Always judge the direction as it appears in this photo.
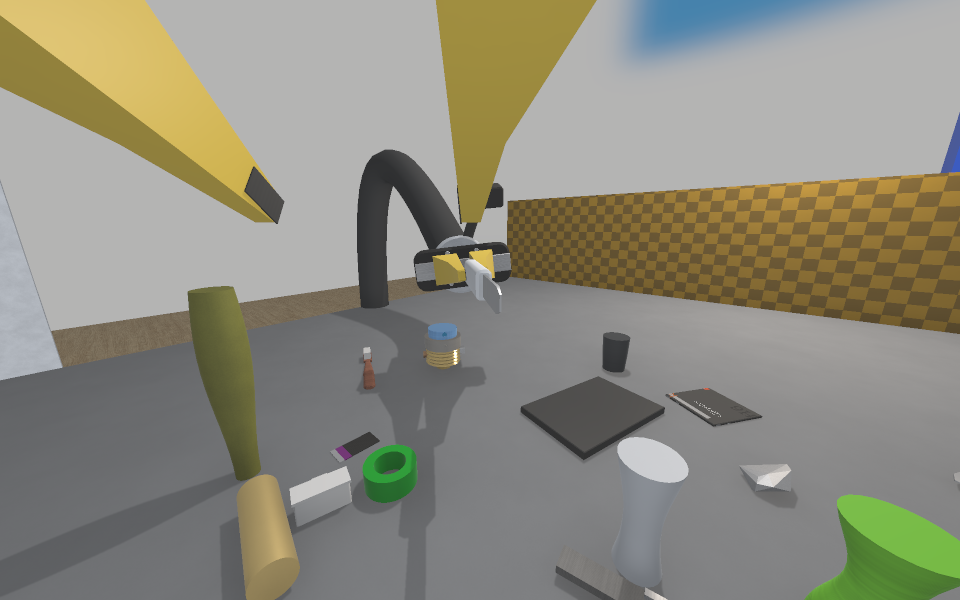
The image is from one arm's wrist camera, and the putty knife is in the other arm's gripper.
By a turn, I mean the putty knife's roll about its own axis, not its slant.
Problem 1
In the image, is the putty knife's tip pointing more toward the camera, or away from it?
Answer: toward
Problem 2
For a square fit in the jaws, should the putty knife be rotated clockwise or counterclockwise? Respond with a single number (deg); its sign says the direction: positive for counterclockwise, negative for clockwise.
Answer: 6
